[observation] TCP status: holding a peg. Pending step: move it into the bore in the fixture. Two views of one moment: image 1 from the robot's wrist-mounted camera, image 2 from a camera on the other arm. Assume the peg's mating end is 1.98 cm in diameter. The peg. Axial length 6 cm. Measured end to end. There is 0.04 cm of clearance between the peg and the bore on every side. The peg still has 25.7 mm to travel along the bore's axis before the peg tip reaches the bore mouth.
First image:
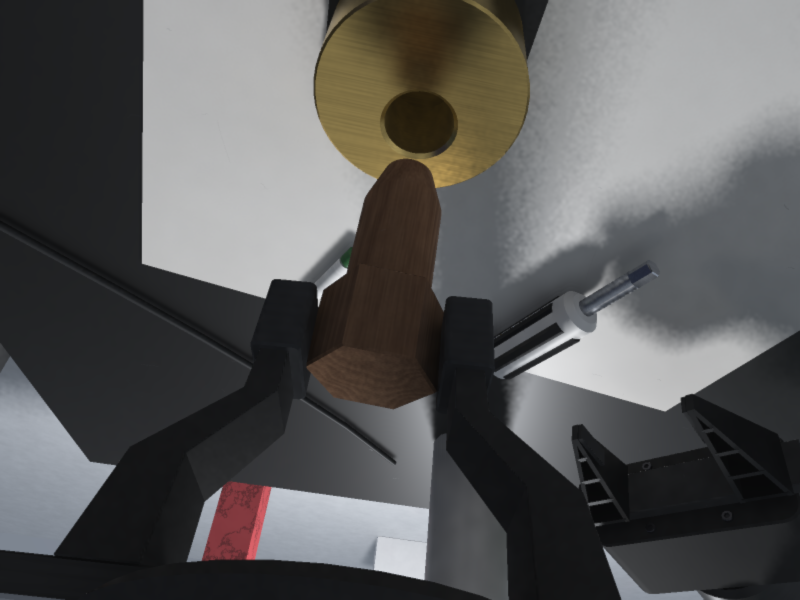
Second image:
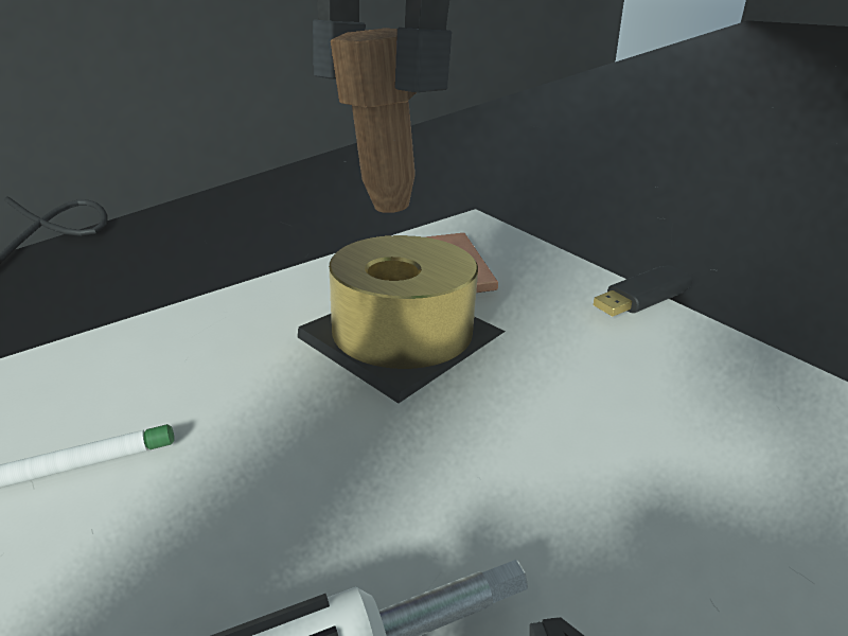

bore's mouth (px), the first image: [418, 125]
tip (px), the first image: [408, 177]
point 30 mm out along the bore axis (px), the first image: [411, 189]
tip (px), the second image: [391, 205]
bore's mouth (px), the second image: [393, 268]
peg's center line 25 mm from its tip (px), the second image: [384, 140]
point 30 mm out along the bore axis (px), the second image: [394, 195]
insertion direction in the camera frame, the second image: [-0.04, 0.87, 0.48]
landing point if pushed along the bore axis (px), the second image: [391, 267]
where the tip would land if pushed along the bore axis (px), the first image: [414, 124]

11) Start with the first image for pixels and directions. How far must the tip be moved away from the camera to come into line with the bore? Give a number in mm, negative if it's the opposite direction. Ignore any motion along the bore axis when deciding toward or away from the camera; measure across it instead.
0.3

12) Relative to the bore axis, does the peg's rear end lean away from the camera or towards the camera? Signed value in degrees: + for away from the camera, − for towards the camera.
7

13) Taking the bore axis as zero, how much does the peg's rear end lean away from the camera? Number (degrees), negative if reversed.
7

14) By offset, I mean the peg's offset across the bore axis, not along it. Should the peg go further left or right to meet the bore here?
right

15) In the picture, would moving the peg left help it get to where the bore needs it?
No

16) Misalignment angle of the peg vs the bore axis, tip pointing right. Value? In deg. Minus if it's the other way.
3
